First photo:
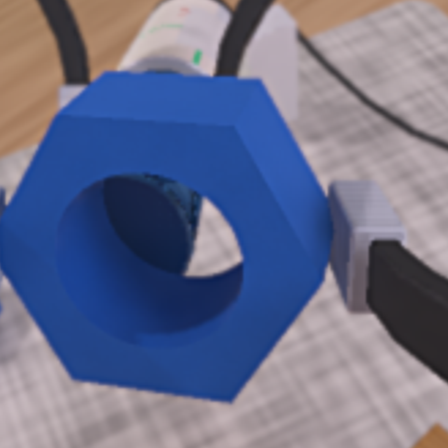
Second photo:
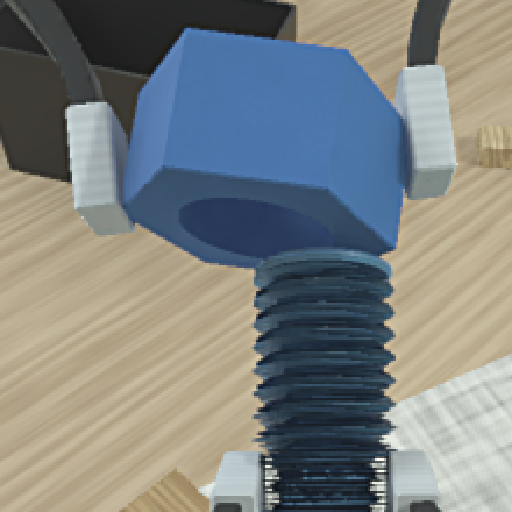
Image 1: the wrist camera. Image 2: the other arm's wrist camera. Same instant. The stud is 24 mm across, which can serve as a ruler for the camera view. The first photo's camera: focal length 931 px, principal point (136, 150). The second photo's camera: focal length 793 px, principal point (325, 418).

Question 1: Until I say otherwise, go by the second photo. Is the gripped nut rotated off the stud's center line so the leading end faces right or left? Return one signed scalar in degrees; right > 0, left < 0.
-8

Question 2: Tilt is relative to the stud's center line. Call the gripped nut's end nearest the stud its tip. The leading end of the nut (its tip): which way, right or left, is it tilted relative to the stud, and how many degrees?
Left, 8°

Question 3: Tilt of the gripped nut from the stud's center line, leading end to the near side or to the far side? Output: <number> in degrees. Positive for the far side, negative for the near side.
-1

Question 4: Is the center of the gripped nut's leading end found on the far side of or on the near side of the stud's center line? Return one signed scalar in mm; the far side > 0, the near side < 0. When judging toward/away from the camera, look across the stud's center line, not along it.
-8

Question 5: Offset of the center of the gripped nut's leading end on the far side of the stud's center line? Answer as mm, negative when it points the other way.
-8
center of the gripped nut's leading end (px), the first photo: (183, 200)
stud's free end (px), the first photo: (117, 242)
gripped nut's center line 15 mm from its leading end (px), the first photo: (157, 245)
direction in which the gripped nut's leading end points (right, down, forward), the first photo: [0.28, -0.34, 0.90]
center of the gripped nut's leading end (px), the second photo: (256, 232)
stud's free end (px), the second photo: (323, 268)
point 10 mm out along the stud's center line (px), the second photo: (323, 211)
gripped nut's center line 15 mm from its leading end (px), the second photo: (270, 143)
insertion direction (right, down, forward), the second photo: [0.01, 0.99, -0.11]
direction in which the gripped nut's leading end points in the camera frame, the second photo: [-0.14, 0.98, -0.14]
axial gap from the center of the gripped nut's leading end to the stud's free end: 3 mm
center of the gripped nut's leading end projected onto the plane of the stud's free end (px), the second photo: (256, 252)
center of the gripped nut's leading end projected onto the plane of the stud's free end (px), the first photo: (185, 192)

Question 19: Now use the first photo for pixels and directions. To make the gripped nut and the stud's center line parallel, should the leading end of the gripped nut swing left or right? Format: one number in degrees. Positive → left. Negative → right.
+8

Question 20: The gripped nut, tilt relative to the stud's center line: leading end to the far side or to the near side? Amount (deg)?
4° to the near side

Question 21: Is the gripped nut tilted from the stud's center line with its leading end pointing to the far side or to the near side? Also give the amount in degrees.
4° to the near side
